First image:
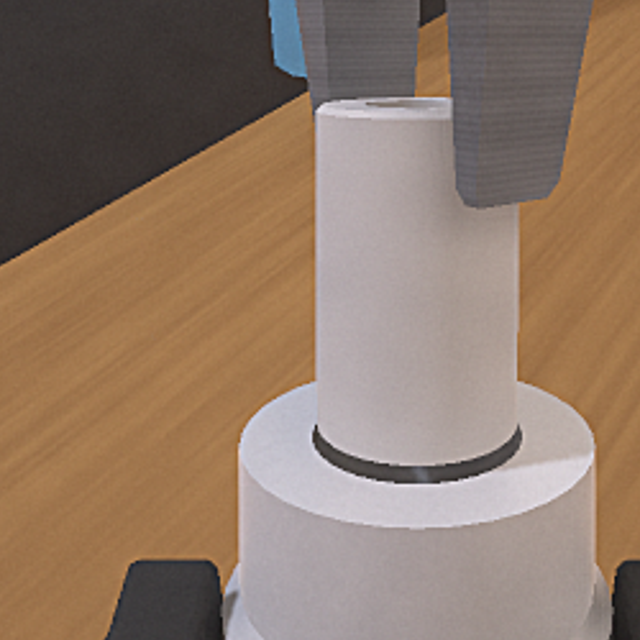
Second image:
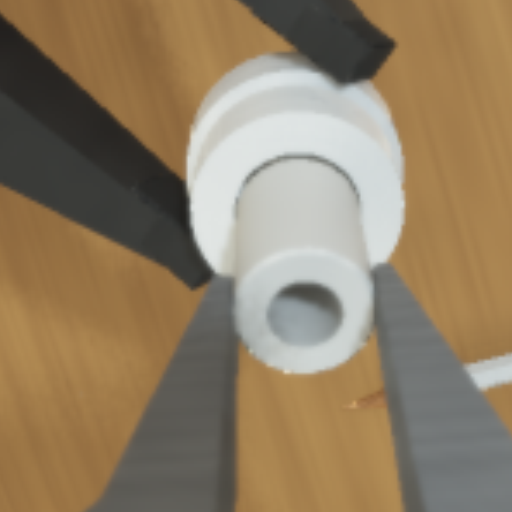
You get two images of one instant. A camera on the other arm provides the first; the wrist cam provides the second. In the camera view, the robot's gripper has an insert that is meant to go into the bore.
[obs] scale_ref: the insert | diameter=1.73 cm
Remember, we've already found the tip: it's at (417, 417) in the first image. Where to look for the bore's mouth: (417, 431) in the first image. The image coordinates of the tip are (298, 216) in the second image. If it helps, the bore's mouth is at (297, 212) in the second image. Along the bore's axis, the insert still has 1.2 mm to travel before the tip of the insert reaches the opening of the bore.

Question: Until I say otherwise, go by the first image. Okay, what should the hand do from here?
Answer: It's lined up and straight, so slide it straight in.
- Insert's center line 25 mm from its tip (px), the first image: (417, 128)
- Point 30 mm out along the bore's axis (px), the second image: (305, 322)
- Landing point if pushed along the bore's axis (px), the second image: (297, 212)
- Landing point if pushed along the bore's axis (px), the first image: (417, 431)
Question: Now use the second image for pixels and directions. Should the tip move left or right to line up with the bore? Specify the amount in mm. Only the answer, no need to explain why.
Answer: 0.0 mm
